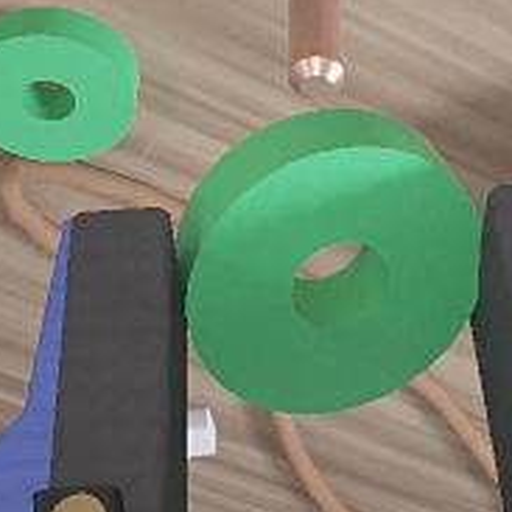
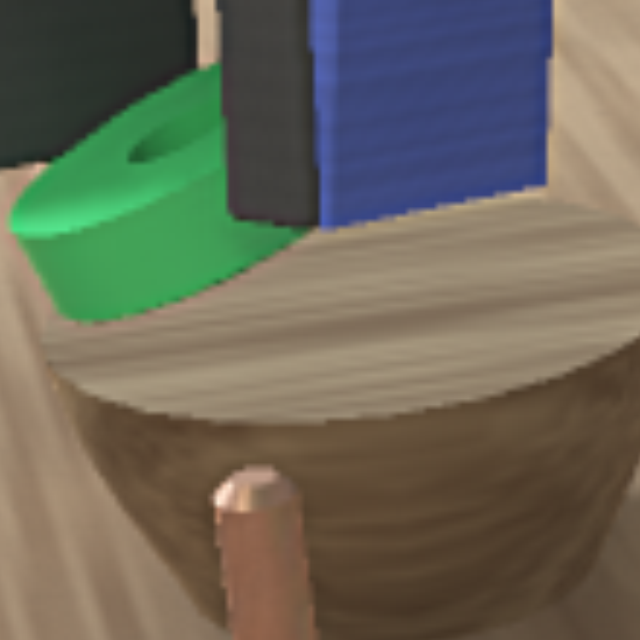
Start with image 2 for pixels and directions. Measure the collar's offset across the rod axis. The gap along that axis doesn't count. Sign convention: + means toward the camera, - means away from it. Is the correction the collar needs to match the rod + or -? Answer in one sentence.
The correction is +.
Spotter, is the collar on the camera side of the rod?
No
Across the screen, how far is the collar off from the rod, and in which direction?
1.1 mm to the right
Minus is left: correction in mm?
-1.1 mm
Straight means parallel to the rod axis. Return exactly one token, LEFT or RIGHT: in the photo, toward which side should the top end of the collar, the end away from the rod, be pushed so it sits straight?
RIGHT
